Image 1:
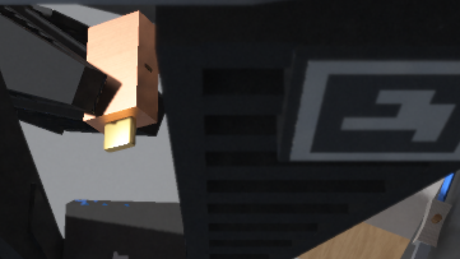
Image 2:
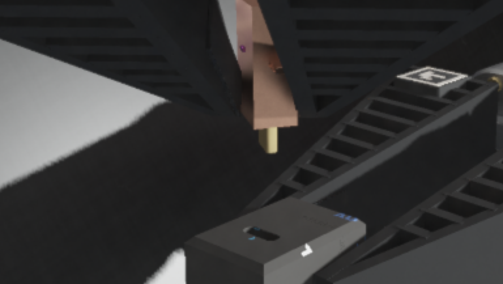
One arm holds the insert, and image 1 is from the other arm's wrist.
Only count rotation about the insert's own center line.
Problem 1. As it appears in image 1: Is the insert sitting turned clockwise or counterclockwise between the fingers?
Clockwise
